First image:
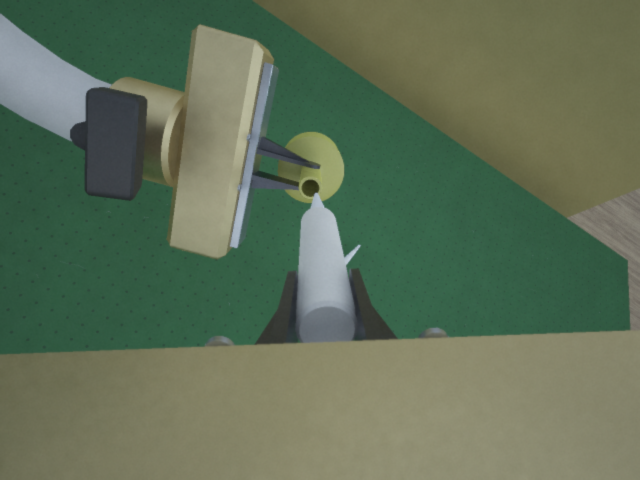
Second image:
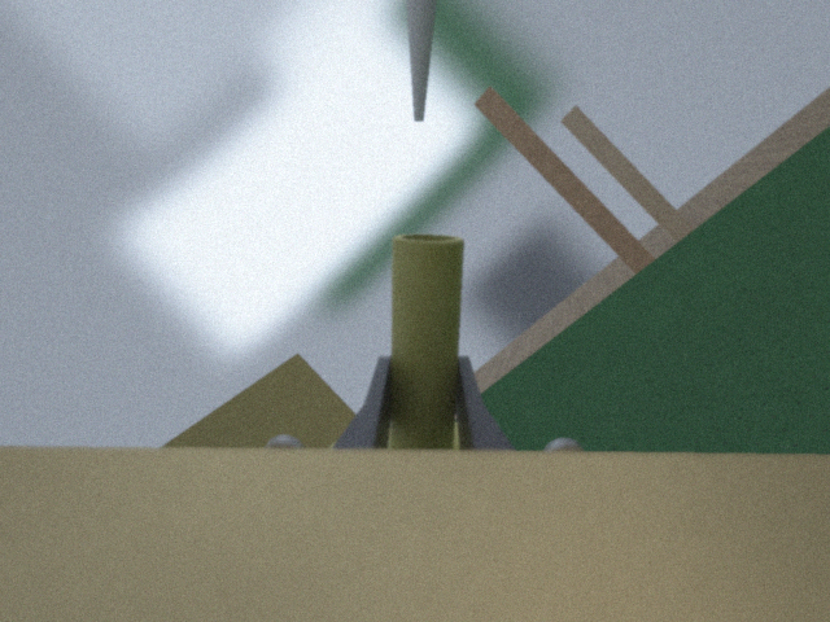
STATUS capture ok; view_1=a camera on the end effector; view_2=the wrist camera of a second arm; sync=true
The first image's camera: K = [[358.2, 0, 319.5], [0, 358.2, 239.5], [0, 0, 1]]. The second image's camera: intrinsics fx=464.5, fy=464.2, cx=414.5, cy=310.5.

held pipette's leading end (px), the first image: x=316, y=194
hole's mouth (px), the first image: x=310, y=188
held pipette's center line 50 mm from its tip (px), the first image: x=318, y=224
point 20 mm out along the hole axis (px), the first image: x=310, y=196
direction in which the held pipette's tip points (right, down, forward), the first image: [-0.03, -0.37, 0.93]
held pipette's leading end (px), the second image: x=418, y=121
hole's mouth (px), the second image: x=428, y=237
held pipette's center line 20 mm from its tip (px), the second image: x=421, y=6
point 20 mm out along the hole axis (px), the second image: x=431, y=133
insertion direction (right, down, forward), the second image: [-0.02, 0.96, 0.27]
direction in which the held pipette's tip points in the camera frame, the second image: [-0.02, 0.97, 0.25]
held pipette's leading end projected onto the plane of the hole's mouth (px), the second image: x=416, y=235
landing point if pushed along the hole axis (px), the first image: x=316, y=185
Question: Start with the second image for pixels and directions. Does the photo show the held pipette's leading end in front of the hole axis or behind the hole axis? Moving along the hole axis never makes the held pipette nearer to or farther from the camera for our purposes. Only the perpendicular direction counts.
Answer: behind
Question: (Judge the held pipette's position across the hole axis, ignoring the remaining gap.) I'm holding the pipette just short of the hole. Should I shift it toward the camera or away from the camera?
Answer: I should shift it toward the camera.
